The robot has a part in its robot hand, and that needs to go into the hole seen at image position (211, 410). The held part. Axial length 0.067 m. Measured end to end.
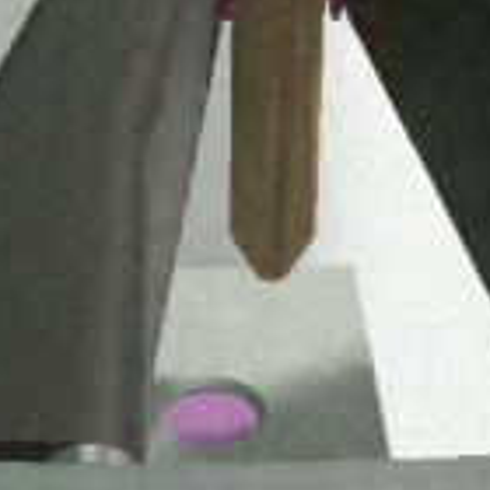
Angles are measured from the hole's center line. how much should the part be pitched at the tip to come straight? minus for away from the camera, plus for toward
-3°

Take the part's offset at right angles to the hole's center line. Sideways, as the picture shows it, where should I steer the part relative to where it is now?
Further left

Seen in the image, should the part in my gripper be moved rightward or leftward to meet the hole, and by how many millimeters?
Leftward, 6.7 mm

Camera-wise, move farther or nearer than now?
Nearer

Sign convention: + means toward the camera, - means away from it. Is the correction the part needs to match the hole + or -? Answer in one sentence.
The correction is +.

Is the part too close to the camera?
No.
